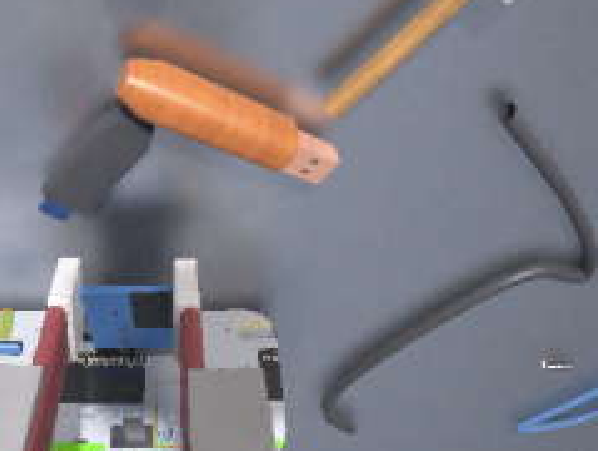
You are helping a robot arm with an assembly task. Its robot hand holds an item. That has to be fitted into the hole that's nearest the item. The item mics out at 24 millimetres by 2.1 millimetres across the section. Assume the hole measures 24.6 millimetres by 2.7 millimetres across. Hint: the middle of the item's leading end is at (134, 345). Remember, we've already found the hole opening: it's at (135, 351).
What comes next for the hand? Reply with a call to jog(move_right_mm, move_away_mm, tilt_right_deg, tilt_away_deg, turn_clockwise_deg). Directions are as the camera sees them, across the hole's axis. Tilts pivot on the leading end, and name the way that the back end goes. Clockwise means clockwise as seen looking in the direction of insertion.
jog(0.0, 0.3, 0, 0, 0)

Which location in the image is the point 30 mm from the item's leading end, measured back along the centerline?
(126, 292)

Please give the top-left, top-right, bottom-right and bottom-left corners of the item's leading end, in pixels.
(94, 342), (174, 341), (174, 348), (94, 348)

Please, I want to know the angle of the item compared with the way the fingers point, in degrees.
68.2°

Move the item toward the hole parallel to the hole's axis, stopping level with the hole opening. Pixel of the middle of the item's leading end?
(135, 351)

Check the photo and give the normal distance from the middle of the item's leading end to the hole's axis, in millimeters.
0 mm
